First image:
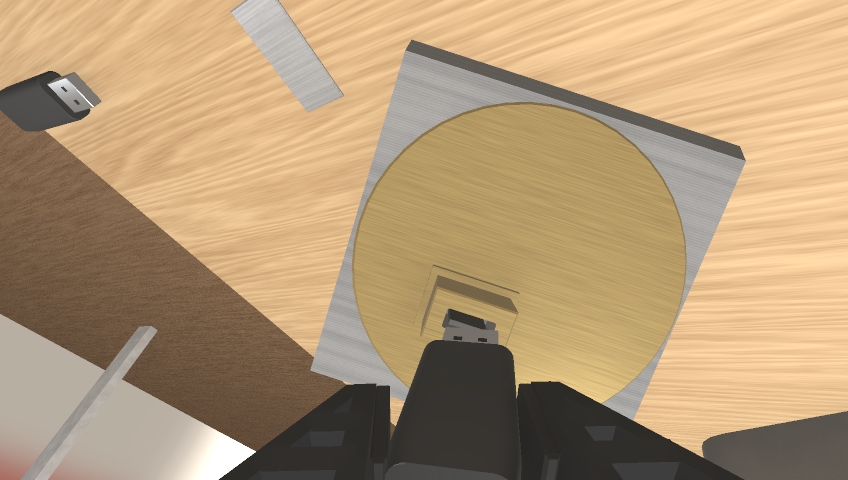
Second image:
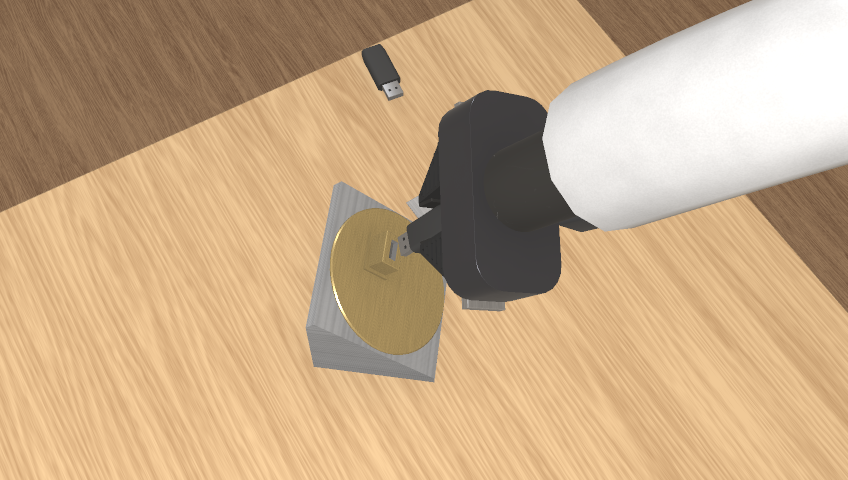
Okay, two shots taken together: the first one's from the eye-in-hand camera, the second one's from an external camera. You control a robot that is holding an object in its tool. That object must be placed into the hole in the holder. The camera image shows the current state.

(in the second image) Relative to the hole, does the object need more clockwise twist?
Yes.
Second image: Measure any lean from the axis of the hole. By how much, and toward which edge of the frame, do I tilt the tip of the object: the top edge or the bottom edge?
8° toward the top edge
